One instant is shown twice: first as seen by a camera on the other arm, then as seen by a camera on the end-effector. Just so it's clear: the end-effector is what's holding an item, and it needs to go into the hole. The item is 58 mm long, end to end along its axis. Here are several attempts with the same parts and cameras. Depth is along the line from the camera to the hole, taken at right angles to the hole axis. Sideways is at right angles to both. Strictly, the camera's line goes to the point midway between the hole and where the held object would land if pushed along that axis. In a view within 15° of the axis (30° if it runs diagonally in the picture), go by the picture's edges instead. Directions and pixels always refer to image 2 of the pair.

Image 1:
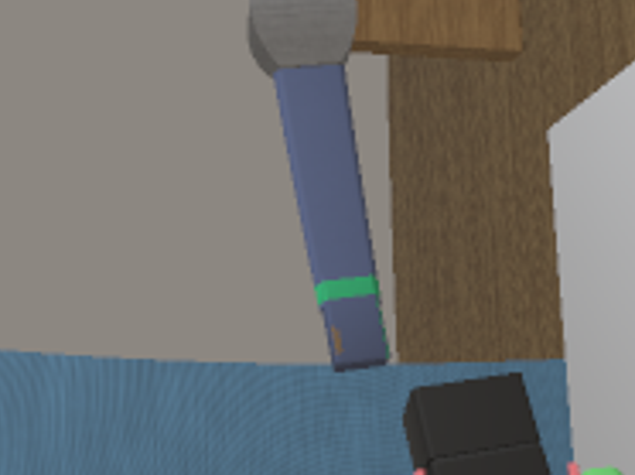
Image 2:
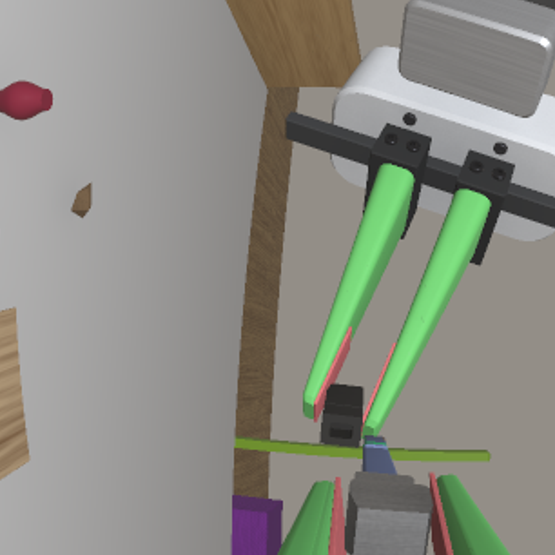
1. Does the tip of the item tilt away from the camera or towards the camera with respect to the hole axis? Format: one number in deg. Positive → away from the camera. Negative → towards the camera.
10
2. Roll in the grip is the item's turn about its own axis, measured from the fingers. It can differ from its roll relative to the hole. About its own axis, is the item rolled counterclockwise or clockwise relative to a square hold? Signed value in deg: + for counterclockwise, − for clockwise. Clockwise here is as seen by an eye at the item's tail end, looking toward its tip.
-9
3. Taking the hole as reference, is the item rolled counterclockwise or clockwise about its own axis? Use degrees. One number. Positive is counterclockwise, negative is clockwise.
0
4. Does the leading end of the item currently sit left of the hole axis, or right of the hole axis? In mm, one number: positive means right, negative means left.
8
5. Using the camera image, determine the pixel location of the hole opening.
[341, 430]
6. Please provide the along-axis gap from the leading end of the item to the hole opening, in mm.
5 mm

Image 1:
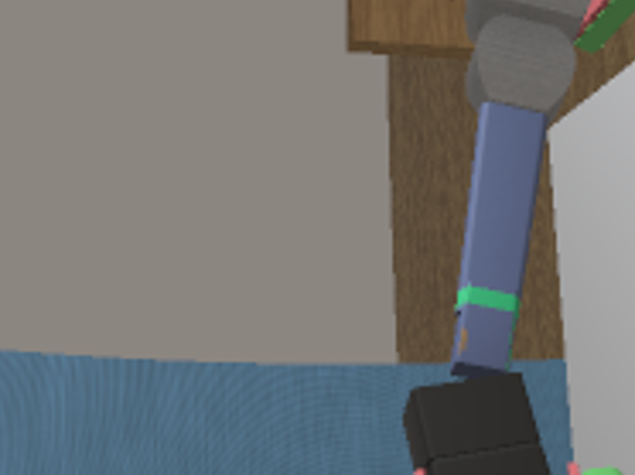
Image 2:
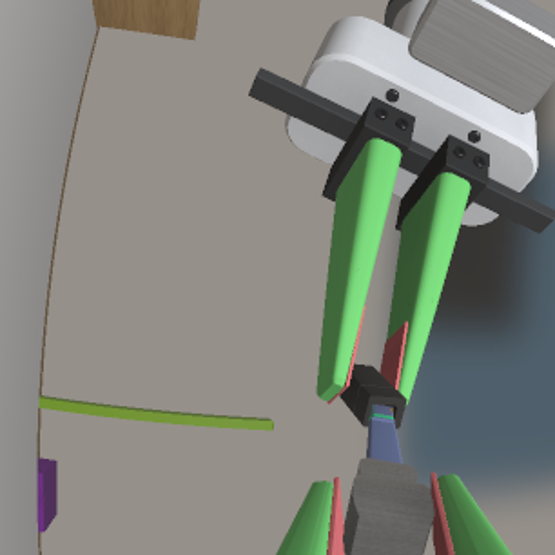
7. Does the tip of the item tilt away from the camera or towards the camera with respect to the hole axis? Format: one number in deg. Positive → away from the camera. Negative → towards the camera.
16
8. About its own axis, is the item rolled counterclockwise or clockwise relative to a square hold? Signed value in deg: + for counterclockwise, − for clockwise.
-14
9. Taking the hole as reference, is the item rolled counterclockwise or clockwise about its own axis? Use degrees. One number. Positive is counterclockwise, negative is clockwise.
2
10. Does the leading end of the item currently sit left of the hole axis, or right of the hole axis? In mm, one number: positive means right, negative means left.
-1
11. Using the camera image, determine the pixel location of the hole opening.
[385, 412]
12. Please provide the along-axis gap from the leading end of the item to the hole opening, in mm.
2 mm

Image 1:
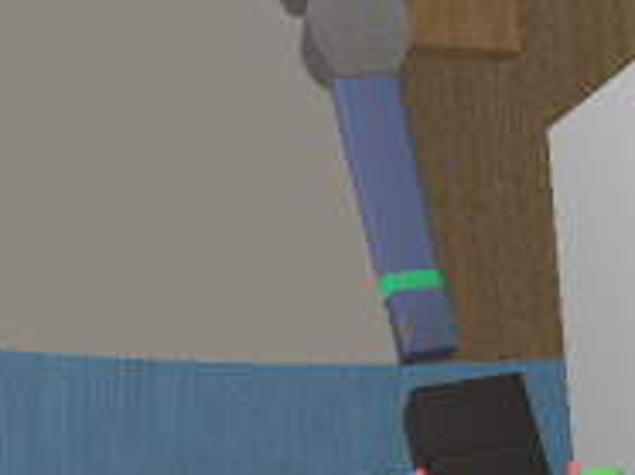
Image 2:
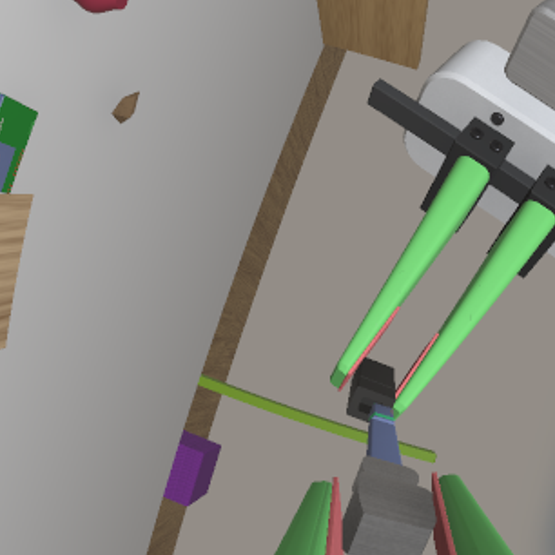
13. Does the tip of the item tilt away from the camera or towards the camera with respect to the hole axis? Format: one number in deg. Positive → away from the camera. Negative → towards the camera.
2
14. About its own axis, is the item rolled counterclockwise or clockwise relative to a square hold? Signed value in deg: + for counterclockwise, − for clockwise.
-21
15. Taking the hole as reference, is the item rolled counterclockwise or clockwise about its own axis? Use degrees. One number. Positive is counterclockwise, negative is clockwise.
3
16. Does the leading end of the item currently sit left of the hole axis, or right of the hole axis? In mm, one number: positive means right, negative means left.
3
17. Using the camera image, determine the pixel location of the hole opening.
[370, 407]
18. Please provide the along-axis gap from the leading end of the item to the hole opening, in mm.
4 mm
